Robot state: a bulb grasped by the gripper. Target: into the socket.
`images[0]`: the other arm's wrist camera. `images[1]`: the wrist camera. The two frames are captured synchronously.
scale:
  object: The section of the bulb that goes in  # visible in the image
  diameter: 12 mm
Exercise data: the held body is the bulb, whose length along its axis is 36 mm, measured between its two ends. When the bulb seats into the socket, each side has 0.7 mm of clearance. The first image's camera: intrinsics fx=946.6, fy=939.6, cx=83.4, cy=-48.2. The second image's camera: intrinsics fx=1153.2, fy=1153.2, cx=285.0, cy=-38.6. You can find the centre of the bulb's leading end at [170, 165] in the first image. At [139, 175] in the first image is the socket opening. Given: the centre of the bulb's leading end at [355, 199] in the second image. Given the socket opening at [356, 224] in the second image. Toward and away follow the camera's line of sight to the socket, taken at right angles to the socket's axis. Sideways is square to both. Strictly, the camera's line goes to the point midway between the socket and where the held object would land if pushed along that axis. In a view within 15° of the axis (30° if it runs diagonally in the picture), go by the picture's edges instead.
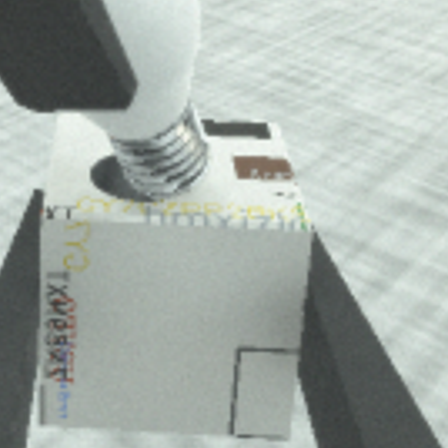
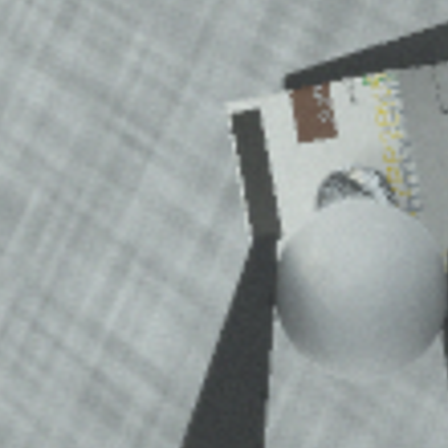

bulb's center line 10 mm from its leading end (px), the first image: [147, 114]
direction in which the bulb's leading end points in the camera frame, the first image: [0.34, 0.78, 0.53]
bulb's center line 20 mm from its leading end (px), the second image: [359, 266]
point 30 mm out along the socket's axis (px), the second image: [270, 264]
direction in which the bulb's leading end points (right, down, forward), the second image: [0.03, -0.24, 0.97]
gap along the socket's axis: 3 mm
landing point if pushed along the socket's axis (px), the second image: [361, 196]
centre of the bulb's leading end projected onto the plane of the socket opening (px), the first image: [168, 183]

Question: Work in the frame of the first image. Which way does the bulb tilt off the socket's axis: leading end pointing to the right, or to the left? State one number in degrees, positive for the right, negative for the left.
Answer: 19

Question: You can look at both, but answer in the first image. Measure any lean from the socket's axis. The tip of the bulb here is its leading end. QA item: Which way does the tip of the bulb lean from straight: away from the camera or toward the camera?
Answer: The tip leans 20° away from the camera.

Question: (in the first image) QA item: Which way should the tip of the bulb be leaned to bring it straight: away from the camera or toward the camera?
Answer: The tip should be leaned 20° toward the camera.

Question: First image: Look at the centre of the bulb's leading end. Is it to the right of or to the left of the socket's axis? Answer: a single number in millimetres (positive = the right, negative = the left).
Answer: 4

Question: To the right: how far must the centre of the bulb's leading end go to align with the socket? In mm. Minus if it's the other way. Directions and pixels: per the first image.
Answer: -4

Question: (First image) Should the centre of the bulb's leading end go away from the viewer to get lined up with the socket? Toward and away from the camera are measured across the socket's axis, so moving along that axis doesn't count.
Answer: yes

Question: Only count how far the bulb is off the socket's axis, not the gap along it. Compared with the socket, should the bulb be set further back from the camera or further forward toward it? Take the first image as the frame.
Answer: Further back
